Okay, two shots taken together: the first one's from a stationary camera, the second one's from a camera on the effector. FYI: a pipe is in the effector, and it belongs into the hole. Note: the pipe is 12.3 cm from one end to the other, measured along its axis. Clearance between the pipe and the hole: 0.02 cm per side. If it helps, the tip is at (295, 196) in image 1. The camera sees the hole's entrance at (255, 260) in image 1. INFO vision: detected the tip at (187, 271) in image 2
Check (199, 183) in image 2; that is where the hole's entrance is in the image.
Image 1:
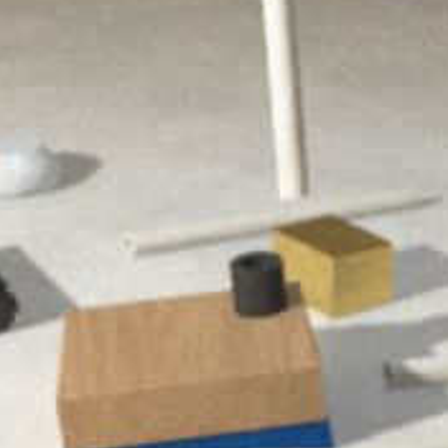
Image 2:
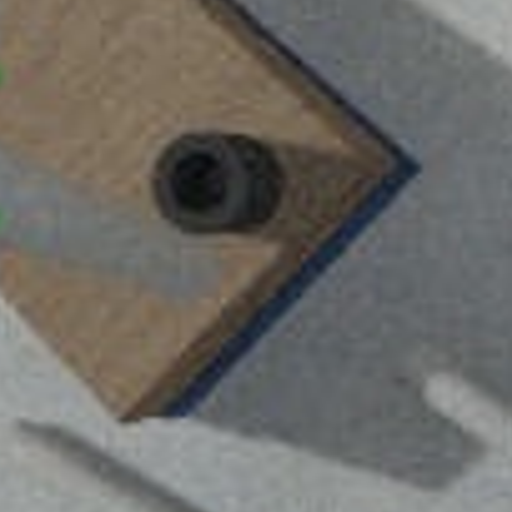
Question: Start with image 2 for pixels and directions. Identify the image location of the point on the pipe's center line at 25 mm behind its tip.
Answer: (144, 255)
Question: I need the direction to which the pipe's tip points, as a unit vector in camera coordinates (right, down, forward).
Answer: [0.35, 0.11, 0.93]
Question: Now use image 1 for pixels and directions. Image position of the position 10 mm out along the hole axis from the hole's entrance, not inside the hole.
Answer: (252, 229)
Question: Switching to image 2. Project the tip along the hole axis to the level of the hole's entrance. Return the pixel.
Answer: (238, 266)
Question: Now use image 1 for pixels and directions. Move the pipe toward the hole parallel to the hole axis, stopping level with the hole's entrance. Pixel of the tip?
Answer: (301, 261)
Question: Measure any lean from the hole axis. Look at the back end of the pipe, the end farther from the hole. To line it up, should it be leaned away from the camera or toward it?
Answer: Toward it
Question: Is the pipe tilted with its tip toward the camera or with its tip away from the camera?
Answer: It's tilted 11.5° with its tip toward the camera.
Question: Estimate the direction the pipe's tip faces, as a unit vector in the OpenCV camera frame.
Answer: [0.08, 0.99, 0.15]
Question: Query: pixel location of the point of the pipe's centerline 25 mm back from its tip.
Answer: (288, 110)
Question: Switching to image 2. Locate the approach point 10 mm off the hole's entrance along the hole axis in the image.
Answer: (174, 182)
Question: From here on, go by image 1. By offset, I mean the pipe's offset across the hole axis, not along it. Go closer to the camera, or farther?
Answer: Farther.
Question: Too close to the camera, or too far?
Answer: Too close.
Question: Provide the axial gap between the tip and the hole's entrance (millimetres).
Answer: 20.6
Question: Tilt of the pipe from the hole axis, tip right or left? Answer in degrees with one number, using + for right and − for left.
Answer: -1.2
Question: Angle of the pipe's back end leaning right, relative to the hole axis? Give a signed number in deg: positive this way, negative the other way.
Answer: 1.2
